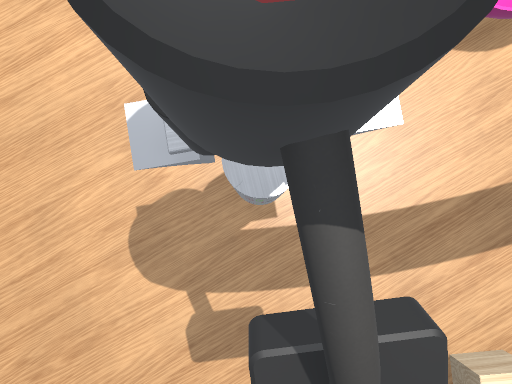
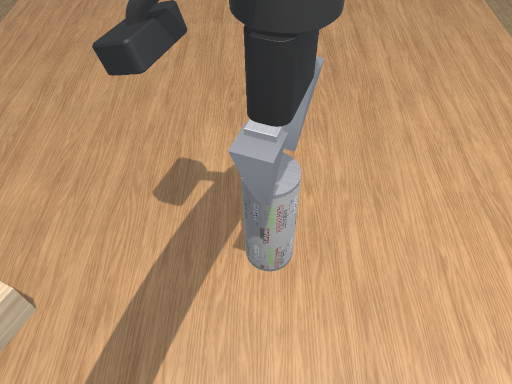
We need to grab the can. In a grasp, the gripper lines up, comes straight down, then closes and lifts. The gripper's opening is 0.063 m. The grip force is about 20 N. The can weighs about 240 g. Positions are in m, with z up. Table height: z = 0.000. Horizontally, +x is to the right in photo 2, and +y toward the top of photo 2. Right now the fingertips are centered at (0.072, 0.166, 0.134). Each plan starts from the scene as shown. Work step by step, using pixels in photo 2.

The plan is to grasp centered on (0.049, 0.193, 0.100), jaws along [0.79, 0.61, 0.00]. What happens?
Open fingertips: (226, 192) and (277, 162)
Their height above the table: 0.100 m
Way in: clear.
The fingers overlap it by 0.034 m from their tips.
They meet a corner or a slope.
That's too steep for friction to hold.
Answer: It slips out as the fingers close.

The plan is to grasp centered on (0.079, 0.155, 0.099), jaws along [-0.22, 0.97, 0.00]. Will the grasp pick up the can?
Open fingertips: (276, 183) and (294, 236)
Their height above the table: 0.099 m
Way in: a finger hits the can at (272, 159).
Answer: No.

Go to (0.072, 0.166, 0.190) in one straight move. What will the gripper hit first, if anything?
Path of the gripper's tip: (278, 174) to (280, 126)
Height above the table: 0.134 m to 0.190 m
Nothing is in the way.
Answer: Nothing
